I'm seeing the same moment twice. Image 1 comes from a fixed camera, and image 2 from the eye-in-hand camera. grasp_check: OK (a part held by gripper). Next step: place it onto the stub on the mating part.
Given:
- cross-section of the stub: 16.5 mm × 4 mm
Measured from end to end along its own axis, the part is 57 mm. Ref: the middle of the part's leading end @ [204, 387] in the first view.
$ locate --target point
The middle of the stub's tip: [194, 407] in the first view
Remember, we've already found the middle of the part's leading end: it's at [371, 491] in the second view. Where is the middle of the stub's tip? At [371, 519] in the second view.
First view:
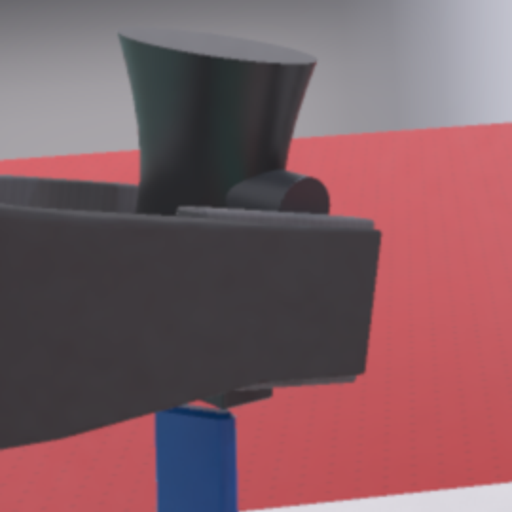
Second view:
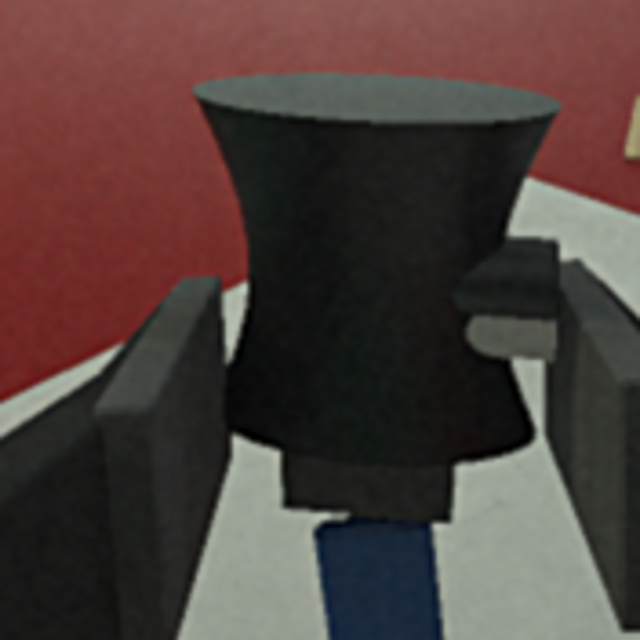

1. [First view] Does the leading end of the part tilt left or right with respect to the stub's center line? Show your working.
Leading end at [204, 387]
50 mm back along its center line: [213, 87]
If it were straight, that would be at [196, 83]
The difference has a component of 16.3 px right
At about 6.34 px/mm, that's 16.3 / 6.34 = 2.6 mm
Its tail end leans asin(2.6 / 50) = 3° that way, so its leading end points left
So: Left

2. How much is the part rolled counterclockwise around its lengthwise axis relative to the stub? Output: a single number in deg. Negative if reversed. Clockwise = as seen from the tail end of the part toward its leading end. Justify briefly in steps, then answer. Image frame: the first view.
Across its leading end, its midline runs from [178, 393] to [229, 381]
Matched to the stub, that would run from [181, 394] to [225, 380]
So it's rolled about 9° clockwise
So: -9

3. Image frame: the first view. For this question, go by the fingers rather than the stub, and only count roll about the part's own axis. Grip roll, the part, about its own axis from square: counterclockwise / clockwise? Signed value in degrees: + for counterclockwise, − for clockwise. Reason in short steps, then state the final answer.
Across its leading end, its midline runs from [178, 393] to [229, 381]
Square in the fingers, that would run from [181, 394] to [225, 380]
So it's rolled about 9° clockwise
So: -9

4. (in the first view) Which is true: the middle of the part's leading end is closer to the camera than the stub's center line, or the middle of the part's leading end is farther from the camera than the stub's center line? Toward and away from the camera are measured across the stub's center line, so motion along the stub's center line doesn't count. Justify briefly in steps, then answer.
The first view: leading end at [204, 387], stub at [194, 407]
The second view: leading end at [371, 491], stub at [371, 519]
Let g be the gap along the axis, d the offset away from the first view's camera, and s the offset to the right in the first view
s ≈ 1.6 mm
In the first view it looks 3.2 mm out along the axis: 0.98 g + 0.21 d = 3.2
In the second view it looks 0.4 mm across the axis (right is positive): -0.62 d + 0.78 s = 0.4
Solving: g = 3.0 mm, d = 1.4 mm
So: Farther

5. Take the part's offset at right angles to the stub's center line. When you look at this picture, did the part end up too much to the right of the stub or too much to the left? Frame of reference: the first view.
right

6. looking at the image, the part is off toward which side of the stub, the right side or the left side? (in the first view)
the right side

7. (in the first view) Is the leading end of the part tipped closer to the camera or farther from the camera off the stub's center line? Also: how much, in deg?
Farther, 6°

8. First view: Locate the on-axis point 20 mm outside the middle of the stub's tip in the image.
[191, 286]

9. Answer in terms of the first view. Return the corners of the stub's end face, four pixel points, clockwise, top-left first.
[158, 403], [166, 401], [231, 410], [223, 412]

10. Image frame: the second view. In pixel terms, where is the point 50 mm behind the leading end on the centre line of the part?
[374, 150]

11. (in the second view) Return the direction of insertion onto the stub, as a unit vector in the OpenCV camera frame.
[0.09, 0.96, 0.28]

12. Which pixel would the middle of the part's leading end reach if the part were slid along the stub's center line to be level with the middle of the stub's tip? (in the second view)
[373, 508]

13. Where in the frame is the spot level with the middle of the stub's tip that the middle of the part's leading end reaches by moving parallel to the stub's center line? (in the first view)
[204, 404]
